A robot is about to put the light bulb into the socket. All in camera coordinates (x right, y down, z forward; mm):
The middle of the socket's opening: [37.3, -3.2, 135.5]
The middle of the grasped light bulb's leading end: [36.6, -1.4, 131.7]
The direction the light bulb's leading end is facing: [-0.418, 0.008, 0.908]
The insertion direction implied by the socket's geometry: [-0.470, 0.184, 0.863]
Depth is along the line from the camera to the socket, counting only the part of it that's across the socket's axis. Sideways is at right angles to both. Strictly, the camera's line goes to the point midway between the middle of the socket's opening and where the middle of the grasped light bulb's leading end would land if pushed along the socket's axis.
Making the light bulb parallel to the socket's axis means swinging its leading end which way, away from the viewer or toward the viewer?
toward
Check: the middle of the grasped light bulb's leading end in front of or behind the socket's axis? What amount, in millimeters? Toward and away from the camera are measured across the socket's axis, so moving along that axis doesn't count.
in front, 2.9 mm
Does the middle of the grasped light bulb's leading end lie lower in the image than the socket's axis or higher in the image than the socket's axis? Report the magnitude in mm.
lower, 1.7 mm
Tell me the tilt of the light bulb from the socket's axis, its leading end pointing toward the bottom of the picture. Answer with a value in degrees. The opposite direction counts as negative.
-9
